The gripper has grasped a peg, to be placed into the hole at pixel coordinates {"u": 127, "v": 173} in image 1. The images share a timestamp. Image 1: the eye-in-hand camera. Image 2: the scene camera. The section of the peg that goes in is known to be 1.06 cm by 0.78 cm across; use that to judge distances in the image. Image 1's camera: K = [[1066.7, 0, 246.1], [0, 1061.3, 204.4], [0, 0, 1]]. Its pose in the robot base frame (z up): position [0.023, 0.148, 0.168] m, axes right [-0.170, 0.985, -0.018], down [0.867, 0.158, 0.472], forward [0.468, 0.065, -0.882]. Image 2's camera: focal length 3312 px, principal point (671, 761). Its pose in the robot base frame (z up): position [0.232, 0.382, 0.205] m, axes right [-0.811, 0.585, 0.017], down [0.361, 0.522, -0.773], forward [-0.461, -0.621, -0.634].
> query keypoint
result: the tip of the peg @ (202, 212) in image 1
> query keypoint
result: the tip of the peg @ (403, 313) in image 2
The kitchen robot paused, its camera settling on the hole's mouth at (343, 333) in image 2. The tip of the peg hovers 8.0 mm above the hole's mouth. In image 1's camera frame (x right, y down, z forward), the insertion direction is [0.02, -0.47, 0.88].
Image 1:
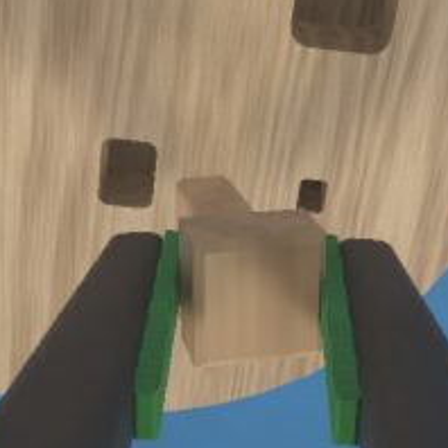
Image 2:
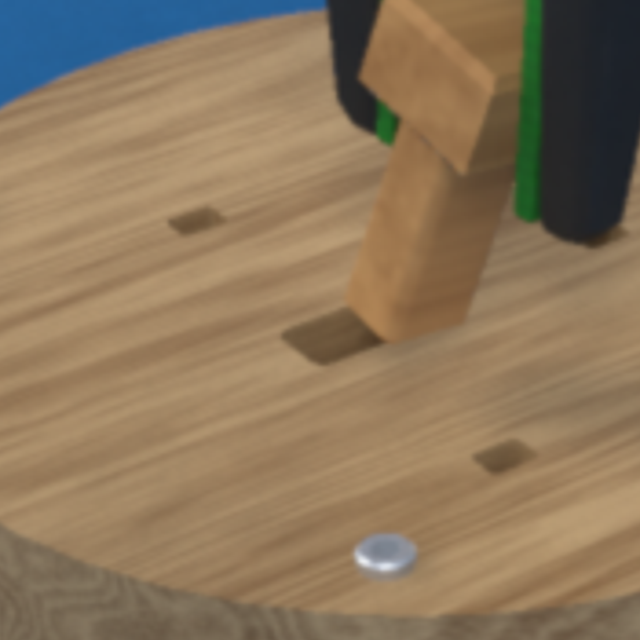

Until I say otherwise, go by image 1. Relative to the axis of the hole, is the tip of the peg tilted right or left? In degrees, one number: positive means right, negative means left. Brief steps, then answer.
Tip at (202, 212)
30 mm back along its center line: (256, 294)
If it were straight, that would be at (187, 338)
The difference has a component of 58.0 px right
At about 8.89 px/mm, that's 58.0 / 8.89 = 6.5 mm
Its tail end leans asin(6.5 / 30) = 13° that way, so its tip points left
So: -13

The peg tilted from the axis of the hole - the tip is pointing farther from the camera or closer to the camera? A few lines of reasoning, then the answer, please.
Tip at (202, 212)
30 mm back along its center line: (256, 294)
If it were straight, that would be at (187, 338)
The difference has a component of 48.3 px closer to the camera
At about 7.41 px/mm, that's 48.3 / 7.41 = 6.5 mm
Its tail end leans asin(6.5 / 30) = 13° that way, so its tip points farther from the camera
So: Farther

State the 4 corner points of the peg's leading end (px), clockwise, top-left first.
(178, 181), (224, 178), (225, 241), (180, 245)

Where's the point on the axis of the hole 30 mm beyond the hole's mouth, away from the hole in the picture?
(97, 286)

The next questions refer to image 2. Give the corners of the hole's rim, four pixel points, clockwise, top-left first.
(274, 333), (366, 298), (412, 332), (319, 369)

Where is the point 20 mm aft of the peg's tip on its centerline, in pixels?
(462, 140)

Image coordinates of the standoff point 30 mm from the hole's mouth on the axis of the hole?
(328, 54)

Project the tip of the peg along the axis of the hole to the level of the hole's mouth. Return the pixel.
(406, 385)

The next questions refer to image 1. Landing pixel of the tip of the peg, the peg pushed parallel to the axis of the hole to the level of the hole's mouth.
(205, 185)

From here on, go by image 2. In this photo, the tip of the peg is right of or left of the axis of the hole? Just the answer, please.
Right
